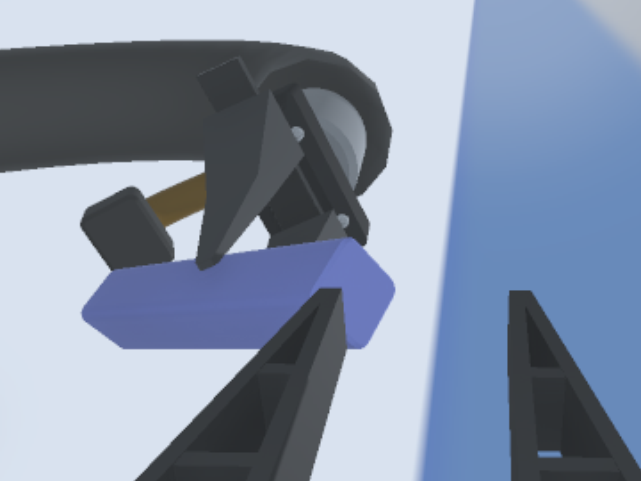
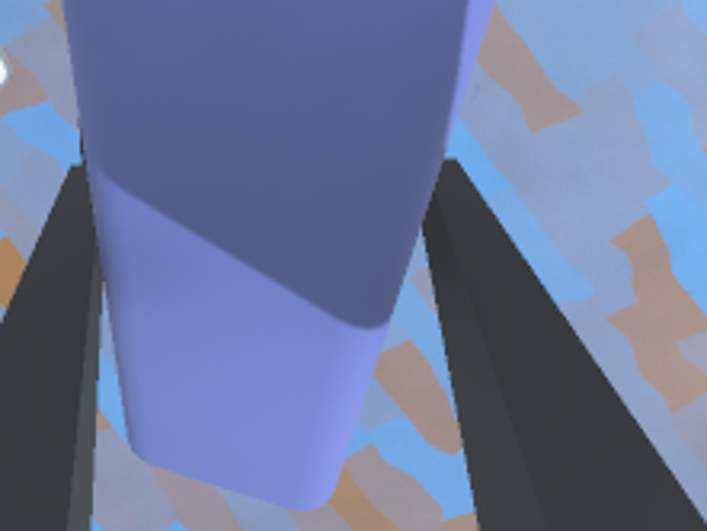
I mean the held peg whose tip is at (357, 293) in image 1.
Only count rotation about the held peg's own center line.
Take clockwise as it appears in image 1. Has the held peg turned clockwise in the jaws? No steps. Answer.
no
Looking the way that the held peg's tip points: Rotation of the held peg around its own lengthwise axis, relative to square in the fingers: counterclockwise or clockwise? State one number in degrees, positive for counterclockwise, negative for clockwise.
-18
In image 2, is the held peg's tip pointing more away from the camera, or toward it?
away
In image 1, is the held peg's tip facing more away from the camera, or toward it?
toward
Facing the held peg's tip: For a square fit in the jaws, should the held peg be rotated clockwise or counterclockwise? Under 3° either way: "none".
clockwise
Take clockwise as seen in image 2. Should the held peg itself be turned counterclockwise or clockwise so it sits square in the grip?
counterclockwise
